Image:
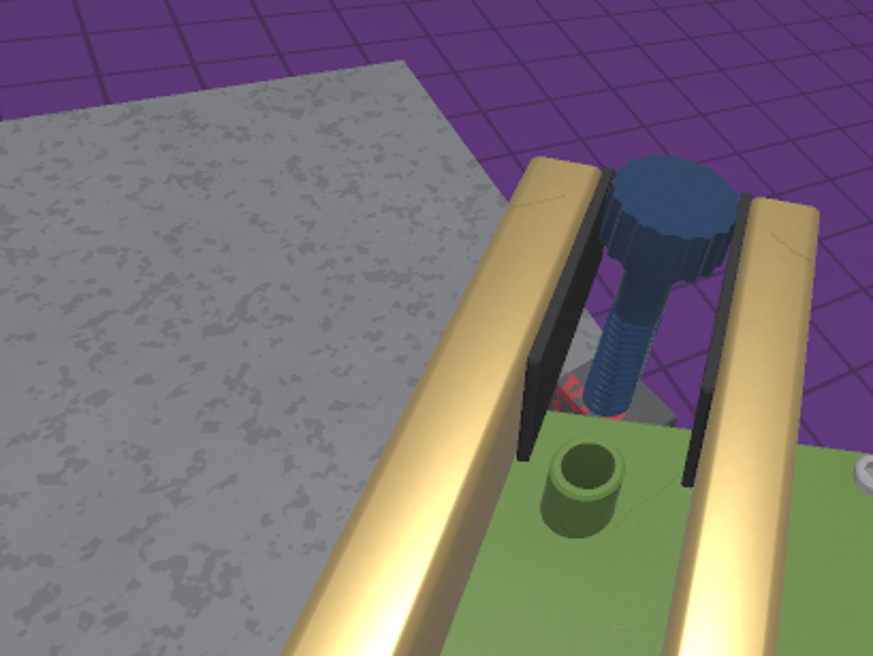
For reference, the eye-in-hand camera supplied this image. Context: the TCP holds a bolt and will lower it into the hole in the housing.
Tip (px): [606, 398]
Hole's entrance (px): [588, 465]
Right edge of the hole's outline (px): [614, 469]
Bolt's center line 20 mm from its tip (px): [652, 266]
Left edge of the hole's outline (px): [561, 461]
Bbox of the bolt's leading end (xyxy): [582, 379, 630, 418]
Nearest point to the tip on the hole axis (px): [600, 417]
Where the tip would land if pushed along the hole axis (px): [594, 445]
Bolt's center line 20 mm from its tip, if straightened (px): [639, 268]
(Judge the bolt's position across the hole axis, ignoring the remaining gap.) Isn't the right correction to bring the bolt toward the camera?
Yes
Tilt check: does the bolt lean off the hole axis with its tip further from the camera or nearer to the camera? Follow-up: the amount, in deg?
2° nearer
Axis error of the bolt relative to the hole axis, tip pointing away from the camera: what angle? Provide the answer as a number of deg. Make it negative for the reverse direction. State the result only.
-2
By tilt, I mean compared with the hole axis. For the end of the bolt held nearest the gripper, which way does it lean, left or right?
right
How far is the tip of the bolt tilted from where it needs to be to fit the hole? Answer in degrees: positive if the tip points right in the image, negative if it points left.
-4°
